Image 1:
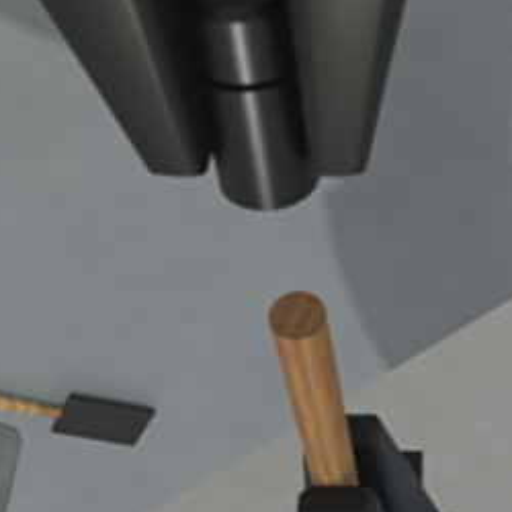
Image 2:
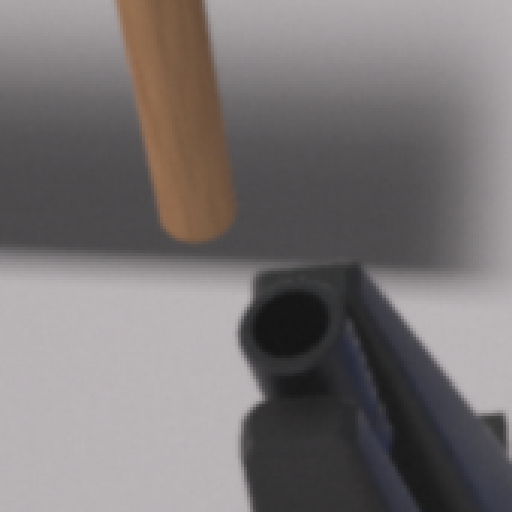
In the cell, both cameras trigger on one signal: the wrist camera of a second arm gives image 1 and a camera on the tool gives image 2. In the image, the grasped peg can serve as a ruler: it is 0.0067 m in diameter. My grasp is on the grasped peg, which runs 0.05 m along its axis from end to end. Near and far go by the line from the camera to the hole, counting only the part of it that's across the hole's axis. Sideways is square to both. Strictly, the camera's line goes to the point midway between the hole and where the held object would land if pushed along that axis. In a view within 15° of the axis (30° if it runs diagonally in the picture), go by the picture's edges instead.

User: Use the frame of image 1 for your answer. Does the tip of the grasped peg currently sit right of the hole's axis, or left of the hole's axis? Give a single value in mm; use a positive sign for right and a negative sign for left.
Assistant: 0.5

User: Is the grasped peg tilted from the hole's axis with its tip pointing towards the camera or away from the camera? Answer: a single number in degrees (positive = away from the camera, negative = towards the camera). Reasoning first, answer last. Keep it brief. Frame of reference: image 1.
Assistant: Tip at [297, 315]
30 mm back along its center line: [323, 429]
If it were straight, that would be at [321, 461]
The difference has a component of 29.2 px away from the camera
At about 5.94 px/mm, that's 29.2 / 5.94 = 4.9 mm
Its rear end leans asin(4.9 / 30) = 9° that way, so its tip points towards the camera
So: -9

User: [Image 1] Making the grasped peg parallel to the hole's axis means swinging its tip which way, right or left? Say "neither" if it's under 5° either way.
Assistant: neither

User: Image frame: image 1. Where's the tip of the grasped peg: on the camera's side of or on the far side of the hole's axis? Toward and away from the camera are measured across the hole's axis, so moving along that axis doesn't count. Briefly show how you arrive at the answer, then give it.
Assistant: Image 1: tip at [297, 315], hole at [270, 179]
Image 2: tip at [198, 211], hole at [290, 323]
Let g be the gap along the axis, d the offset away from image 1's camera, and s the offset to the right in image 1
s ≈ 0.5 mm
In image 1 it looks 15.9 mm out along the axis: 0.76 g - 0.65 d = 15.9
In image 2 it looks -3.6 mm across the axis (right is positive): 0.82 d + 0.57 s = -3.6
Solving: g = 16.9 mm, d = -4.7 mm
So: camera's side
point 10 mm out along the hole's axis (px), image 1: [281, 245]
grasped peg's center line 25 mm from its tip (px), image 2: [163, 16]
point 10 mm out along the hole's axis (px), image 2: [265, 263]
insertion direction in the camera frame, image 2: [0.17, 0.67, 0.72]
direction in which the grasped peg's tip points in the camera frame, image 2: [0.00, 0.68, 0.74]
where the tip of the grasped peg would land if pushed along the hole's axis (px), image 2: [246, 315]
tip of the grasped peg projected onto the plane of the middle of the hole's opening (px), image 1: [279, 208]
